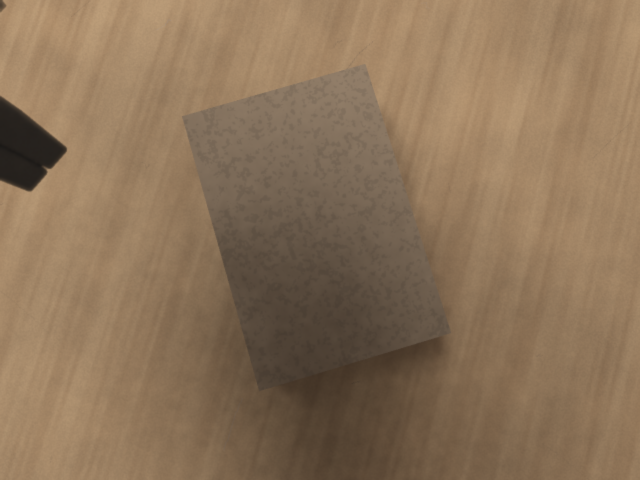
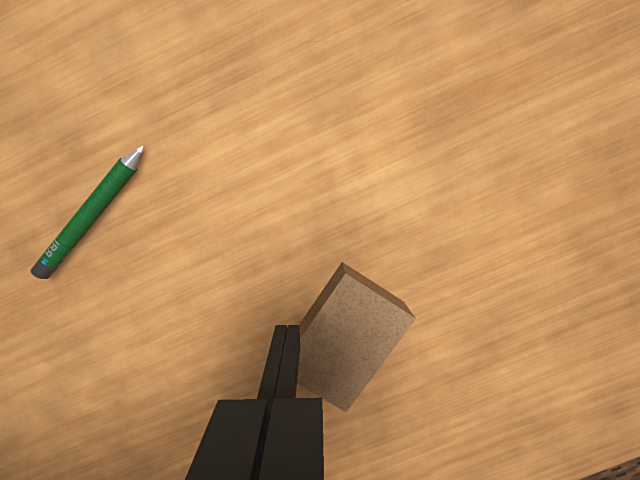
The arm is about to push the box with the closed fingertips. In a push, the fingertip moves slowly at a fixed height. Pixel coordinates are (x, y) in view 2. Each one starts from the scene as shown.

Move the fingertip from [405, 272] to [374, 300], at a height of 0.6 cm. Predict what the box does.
It slides along with almost no turn.

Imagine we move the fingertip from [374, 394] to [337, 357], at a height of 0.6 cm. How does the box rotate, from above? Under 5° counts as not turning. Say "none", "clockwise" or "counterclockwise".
clockwise

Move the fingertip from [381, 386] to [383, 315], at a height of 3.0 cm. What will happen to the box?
It slides, and turns counterclockwise by about 25° (seen from above).

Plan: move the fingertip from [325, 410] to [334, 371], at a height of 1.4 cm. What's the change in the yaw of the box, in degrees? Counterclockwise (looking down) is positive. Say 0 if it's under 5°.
0

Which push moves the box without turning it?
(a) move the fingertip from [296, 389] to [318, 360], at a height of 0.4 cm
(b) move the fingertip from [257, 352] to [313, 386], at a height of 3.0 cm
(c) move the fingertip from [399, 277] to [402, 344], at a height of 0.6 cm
(a)

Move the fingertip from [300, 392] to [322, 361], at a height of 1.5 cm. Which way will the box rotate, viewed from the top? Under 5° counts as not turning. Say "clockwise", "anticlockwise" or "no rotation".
no rotation

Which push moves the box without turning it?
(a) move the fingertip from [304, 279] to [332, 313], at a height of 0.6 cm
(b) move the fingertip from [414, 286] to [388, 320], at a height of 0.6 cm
(a)

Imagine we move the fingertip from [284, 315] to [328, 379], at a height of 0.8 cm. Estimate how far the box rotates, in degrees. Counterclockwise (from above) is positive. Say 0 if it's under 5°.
46

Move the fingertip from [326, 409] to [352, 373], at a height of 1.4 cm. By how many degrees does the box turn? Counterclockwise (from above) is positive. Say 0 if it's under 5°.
16

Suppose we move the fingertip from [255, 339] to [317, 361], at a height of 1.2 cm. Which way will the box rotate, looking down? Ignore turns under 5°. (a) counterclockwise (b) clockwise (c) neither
a

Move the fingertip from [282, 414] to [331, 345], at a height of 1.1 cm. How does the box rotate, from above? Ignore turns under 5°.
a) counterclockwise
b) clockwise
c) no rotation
c
